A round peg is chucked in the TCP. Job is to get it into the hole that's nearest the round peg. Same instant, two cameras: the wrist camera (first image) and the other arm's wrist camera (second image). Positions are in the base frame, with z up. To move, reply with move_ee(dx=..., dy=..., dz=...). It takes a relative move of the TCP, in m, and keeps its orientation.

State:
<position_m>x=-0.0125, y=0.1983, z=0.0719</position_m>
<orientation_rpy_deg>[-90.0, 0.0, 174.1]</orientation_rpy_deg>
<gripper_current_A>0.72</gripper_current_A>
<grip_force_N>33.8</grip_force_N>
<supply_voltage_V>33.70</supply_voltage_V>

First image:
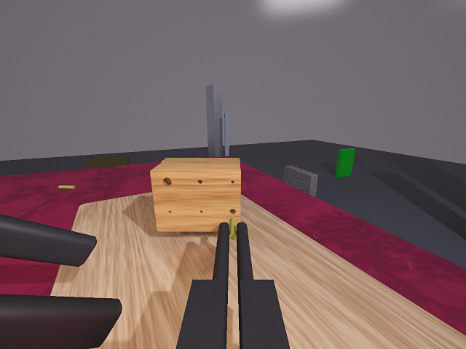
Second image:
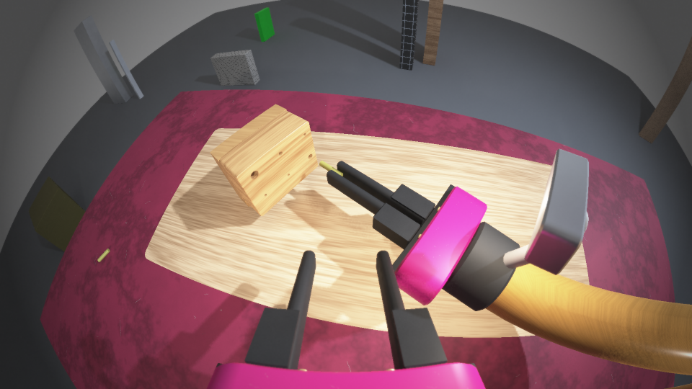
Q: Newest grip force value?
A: 33.8 N
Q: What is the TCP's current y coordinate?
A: 0.1983
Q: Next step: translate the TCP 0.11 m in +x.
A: move_ee(dx=0.1100, dy=0.0000, dz=0.0000)
